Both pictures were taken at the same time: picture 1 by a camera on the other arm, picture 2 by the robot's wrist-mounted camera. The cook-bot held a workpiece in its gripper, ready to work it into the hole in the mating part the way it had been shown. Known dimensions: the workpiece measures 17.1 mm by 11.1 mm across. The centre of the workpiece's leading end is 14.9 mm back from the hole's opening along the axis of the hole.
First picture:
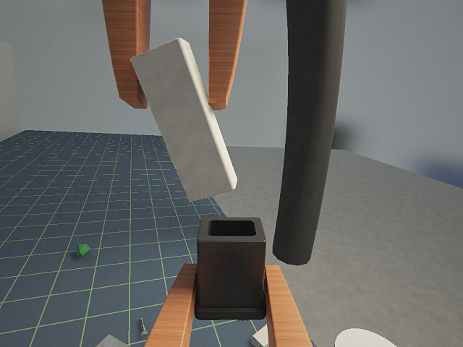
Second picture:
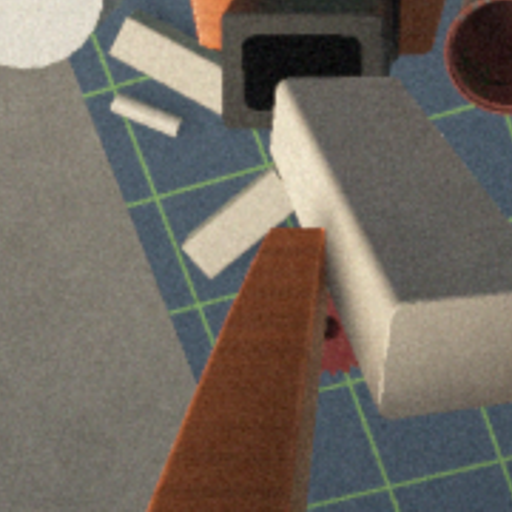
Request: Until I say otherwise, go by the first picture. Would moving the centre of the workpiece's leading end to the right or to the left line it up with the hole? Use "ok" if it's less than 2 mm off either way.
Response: Right
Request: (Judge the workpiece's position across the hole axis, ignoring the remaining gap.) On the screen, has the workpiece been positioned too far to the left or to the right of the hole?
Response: It has been positioned too far to the left.
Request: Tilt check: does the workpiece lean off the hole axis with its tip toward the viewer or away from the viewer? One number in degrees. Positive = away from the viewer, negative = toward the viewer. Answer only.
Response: -1
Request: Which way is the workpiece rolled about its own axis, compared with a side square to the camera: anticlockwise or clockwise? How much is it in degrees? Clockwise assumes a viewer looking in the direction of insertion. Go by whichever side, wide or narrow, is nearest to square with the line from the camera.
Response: 17° clockwise
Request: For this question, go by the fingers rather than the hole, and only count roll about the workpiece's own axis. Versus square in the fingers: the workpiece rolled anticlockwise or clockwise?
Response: Clockwise
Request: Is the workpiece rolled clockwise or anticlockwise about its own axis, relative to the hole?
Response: Clockwise
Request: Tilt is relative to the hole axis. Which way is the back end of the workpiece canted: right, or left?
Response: It's canted left.
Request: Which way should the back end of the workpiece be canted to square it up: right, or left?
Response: It should be canted right.
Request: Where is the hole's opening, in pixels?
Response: [231, 227]
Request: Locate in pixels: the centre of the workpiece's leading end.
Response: [214, 190]
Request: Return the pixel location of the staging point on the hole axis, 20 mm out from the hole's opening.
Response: [232, 176]
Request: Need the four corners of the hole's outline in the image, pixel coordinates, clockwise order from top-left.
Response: [208, 220], [253, 220], [256, 236], [206, 235]
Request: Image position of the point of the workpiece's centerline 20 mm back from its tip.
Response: [193, 137]
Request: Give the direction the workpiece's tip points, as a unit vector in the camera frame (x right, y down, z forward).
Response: [0.32, 0.91, 0.25]
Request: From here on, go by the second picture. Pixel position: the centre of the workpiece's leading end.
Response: [336, 116]
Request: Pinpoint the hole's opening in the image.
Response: [302, 72]
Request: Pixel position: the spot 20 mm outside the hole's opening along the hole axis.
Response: [282, 135]
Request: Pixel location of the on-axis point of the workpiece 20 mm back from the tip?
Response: [380, 192]
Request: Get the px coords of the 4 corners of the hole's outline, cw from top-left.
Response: [241, 34], [362, 34], [363, 110], [243, 110]
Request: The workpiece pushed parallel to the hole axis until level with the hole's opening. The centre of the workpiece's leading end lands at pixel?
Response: [346, 71]
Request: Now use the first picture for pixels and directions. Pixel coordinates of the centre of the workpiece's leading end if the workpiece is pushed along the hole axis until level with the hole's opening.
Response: [214, 227]
